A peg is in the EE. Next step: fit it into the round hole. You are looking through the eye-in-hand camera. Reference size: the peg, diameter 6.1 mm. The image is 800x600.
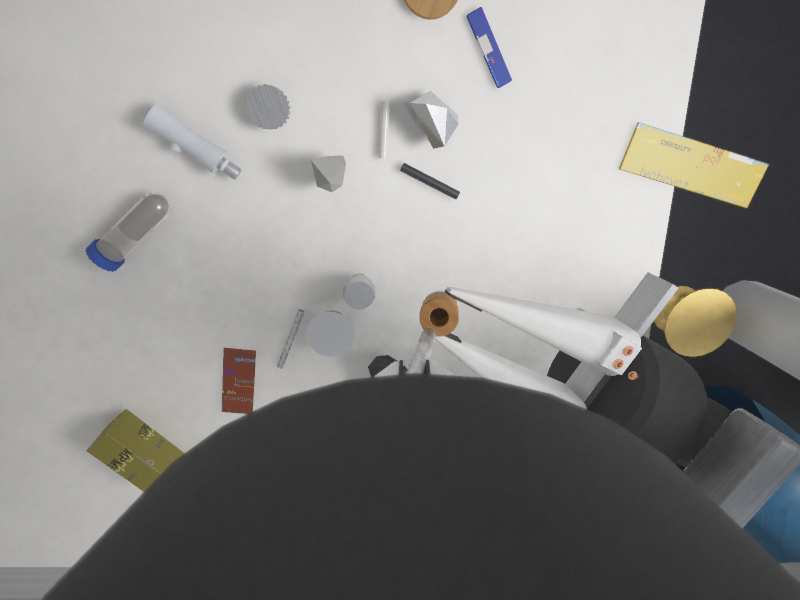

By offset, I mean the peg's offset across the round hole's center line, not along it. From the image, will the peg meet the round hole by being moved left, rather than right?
No
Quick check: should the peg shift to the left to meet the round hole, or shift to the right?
It should shift to the right.
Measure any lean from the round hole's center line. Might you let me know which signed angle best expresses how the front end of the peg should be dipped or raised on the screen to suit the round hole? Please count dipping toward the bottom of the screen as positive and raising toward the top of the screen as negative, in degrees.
+2°
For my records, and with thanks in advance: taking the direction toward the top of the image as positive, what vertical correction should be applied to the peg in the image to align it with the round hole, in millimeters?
+7 mm
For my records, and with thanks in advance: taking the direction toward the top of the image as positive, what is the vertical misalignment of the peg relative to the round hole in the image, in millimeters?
-7 mm
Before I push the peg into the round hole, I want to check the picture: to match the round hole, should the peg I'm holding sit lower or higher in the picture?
higher
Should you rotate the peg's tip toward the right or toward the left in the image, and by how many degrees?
Toward the left, 3°
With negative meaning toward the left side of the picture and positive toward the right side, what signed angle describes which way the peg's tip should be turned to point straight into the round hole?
-3°
